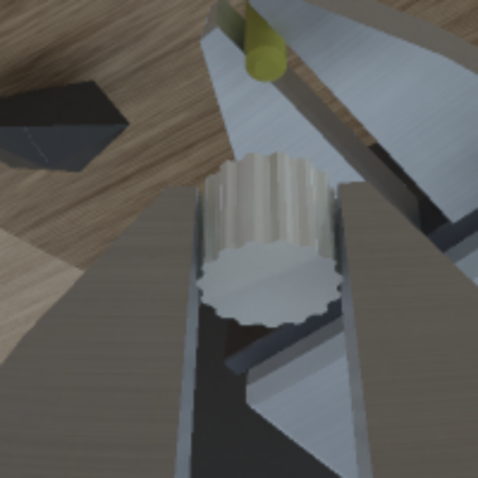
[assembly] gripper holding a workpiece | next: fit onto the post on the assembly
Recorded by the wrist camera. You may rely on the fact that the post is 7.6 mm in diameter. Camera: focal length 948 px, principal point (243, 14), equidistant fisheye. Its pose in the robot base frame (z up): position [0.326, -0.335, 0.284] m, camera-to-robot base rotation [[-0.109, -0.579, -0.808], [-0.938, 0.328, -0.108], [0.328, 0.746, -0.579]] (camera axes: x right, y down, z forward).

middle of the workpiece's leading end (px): (268, 199)
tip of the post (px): (266, 69)
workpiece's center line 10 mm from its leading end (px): (269, 247)
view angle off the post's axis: 31°
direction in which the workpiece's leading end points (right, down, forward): [0.00, -0.60, 0.80]
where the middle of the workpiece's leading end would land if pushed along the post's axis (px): (266, 104)
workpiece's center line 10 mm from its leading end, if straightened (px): (269, 241)

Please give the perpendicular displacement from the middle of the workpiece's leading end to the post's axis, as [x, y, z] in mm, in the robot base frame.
[6.7, -1.7, -2.9]

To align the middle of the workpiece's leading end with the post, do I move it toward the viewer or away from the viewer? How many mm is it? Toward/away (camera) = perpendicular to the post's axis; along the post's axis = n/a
toward, 7.5 mm

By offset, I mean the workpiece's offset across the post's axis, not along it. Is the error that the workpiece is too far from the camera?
Yes

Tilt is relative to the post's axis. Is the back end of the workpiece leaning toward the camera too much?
No

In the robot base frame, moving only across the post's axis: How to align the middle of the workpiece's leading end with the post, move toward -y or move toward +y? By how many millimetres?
-y, 1.7 mm

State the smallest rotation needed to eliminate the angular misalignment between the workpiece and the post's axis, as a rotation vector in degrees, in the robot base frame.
[1, 8, -3]
